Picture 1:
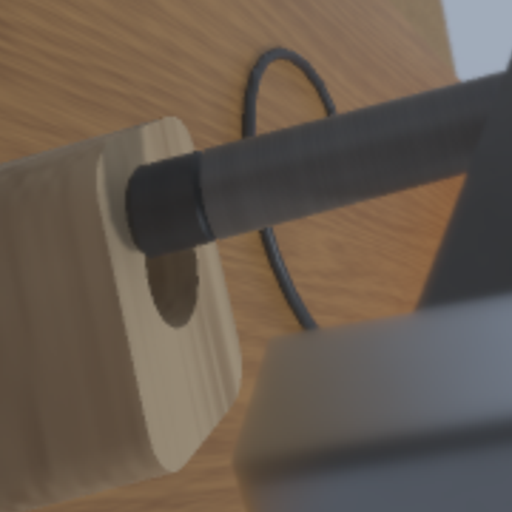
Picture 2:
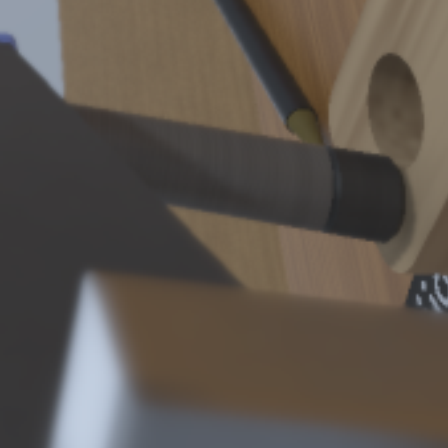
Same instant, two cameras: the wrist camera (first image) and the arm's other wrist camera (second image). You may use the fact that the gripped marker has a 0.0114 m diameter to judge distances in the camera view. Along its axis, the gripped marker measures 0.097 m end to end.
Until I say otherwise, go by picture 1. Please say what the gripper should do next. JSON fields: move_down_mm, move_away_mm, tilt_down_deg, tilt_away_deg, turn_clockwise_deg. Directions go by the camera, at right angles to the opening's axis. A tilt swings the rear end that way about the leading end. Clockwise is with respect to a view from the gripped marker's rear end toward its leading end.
{"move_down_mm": 7.4, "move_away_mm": 9.2, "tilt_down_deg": 0, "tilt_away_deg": -9, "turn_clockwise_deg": 0}
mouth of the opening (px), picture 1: [172, 265]
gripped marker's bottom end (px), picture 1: [138, 213]
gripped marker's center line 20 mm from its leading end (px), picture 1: [293, 172]
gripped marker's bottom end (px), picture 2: [391, 200]
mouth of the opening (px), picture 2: [394, 110]
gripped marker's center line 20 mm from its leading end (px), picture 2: [240, 174]
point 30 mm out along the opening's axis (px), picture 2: [175, 103]
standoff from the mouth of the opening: 0.9 mm
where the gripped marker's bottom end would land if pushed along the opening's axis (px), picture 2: [397, 200]
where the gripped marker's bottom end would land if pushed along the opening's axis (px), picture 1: [132, 215]
